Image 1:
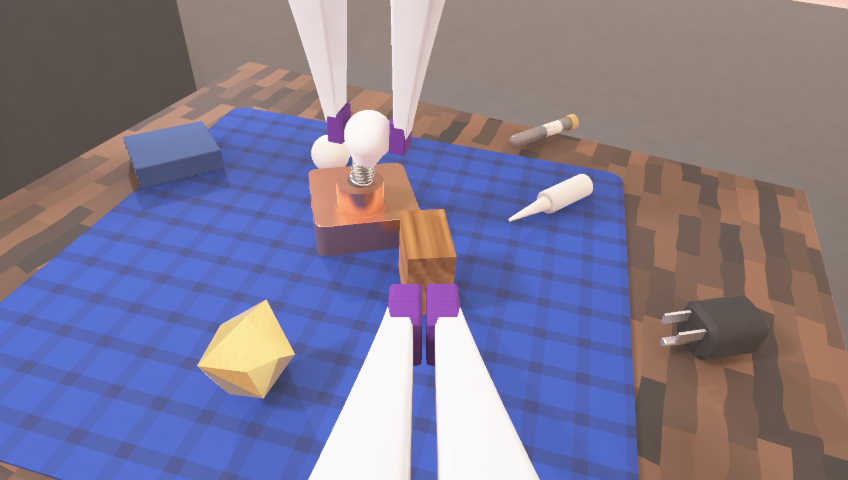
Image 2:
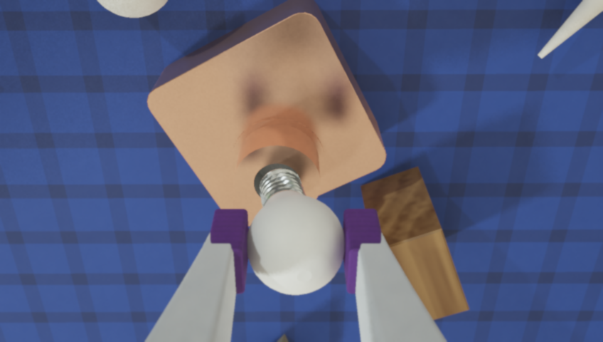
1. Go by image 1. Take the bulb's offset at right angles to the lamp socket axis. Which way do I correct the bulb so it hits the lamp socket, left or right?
left
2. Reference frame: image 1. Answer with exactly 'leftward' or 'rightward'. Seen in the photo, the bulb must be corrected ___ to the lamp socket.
leftward
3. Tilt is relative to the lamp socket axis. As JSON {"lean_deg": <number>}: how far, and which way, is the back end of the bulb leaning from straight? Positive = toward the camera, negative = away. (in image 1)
{"lean_deg": 3}
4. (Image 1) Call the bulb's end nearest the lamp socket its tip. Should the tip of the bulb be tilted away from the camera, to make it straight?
No
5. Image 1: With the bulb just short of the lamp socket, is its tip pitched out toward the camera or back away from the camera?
Back away from the camera
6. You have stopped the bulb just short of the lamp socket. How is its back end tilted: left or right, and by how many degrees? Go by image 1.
Right, 9°
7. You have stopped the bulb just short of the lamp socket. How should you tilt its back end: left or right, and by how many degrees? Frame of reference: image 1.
Left, 9°
